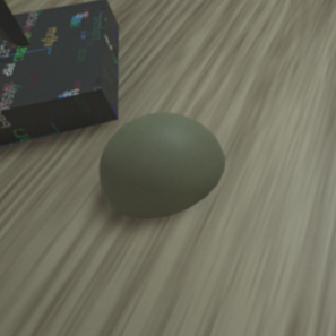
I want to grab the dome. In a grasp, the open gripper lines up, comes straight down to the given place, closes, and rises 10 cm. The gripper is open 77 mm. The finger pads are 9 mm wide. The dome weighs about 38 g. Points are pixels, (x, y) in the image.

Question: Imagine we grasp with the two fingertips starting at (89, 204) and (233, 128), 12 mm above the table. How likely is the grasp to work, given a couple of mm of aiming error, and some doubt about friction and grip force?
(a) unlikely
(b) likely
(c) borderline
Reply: c
